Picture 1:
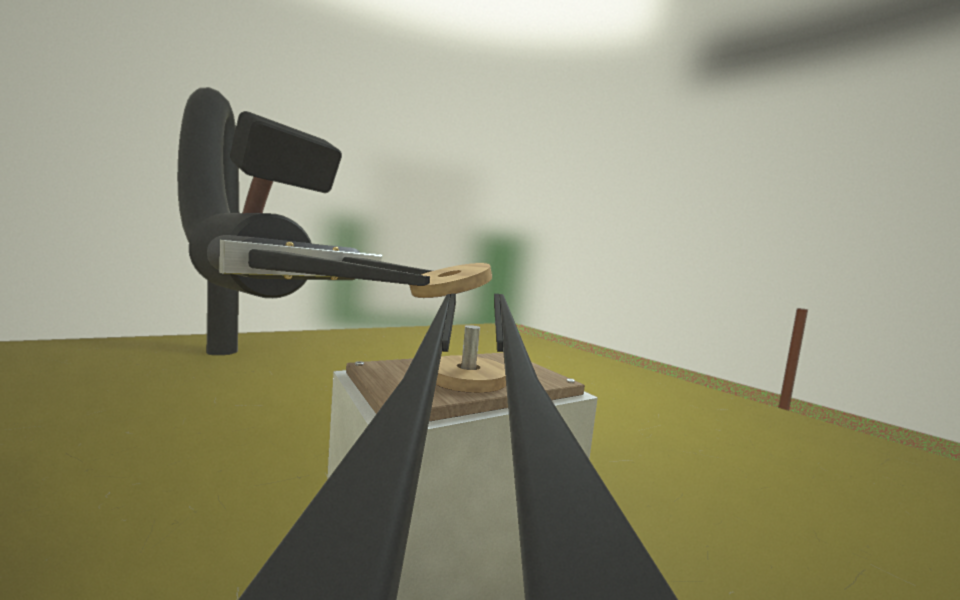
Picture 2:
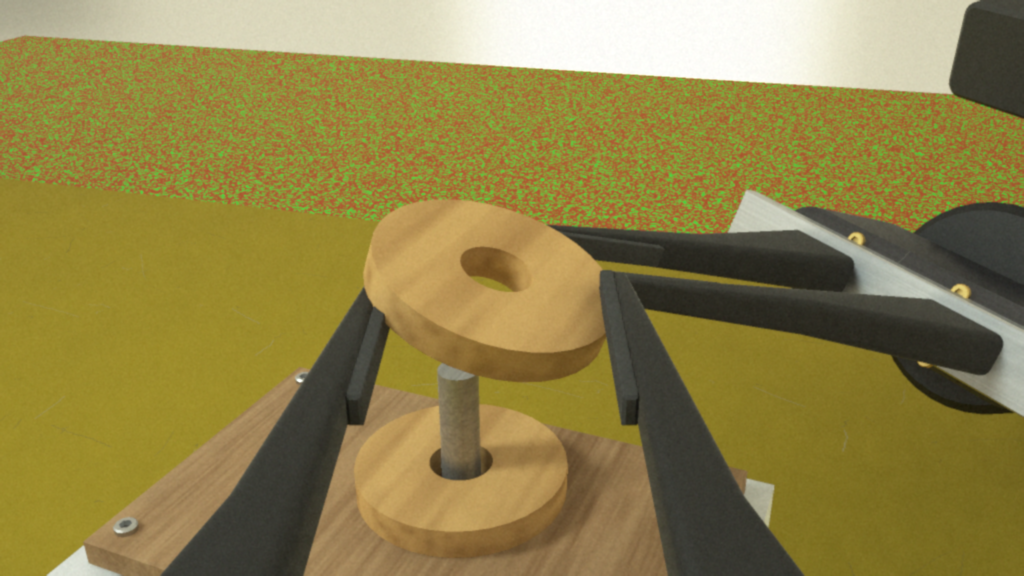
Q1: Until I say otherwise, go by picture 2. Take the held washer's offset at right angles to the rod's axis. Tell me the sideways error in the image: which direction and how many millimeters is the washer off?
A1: Right, 5 mm
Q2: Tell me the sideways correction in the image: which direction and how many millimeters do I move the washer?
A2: Left, 5 mm
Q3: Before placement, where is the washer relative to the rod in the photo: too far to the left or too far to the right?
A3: It's too far to the right.
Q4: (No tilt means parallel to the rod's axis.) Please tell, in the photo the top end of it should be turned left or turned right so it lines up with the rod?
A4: left
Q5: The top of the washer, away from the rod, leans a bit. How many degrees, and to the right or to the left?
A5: 17° to the right
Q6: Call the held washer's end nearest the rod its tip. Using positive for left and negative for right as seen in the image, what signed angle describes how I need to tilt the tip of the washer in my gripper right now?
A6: -17°
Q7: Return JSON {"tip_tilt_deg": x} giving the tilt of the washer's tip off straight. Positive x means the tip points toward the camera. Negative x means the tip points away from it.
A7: {"tip_tilt_deg": -9}
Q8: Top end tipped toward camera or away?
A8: toward
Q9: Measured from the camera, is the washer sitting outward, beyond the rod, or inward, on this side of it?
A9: Inward
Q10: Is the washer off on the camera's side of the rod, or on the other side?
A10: the camera's side
